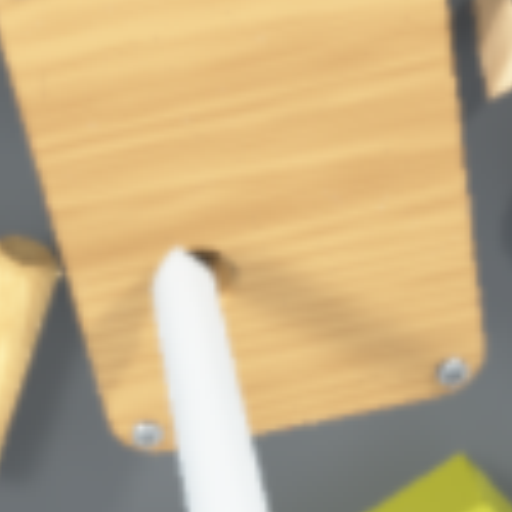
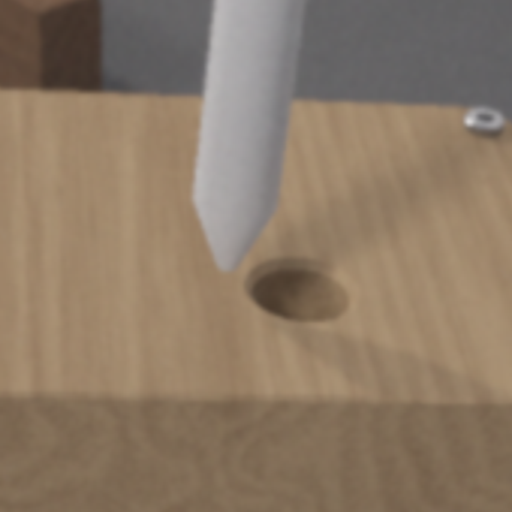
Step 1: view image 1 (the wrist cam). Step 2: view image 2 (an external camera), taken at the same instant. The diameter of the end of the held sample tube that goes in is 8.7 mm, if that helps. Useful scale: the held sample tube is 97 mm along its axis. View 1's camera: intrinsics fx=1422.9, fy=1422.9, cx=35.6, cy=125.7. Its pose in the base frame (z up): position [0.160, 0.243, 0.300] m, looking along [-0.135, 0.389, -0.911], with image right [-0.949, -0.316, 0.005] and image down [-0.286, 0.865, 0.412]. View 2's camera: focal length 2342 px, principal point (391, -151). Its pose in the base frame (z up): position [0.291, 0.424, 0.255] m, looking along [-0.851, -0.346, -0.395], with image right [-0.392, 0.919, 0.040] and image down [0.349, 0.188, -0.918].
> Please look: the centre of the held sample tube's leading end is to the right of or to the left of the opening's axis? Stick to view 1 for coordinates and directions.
Left

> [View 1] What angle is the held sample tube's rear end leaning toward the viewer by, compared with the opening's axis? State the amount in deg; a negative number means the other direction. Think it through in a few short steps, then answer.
If it were straight, the held sample tube would be seen about 35° from end-on
It's seen about 35° from end-on
Its rear end leans 35 - 35 = 0°
Answer: 0

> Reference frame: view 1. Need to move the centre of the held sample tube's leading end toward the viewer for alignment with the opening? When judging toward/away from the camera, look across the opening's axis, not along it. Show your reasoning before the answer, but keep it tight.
View 1: tip at (176, 255), opening at (198, 281)
View 2: tip at (227, 265), opening at (302, 288)
Let g be the gap along the axis, d the offset away from view 1's camera, and s the offset to the right in view 1
s ≈ -2.4 mm
In view 1 it looks -4.4 mm out along the axis: 0.6 g + 0.8 d + 0.01 s = -4.4
In view 2 it looks 1.4 mm out along the axis: 0.84 g + 0.1 d + 0.54 s = 1.4
Solving: g = 4.2 mm, d = -8.6 mm
Answer: No
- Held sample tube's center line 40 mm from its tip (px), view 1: (214, 444)
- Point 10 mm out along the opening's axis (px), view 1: (207, 322)
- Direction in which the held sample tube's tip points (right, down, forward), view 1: [-0.03, -0.49, 0.87]
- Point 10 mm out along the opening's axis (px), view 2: (313, 207)
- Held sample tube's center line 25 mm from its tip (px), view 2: (254, 50)
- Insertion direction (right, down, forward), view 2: [-0.13, 0.92, 0.38]
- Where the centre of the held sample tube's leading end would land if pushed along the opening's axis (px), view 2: (223, 299)
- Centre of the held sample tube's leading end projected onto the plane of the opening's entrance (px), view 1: (173, 239)
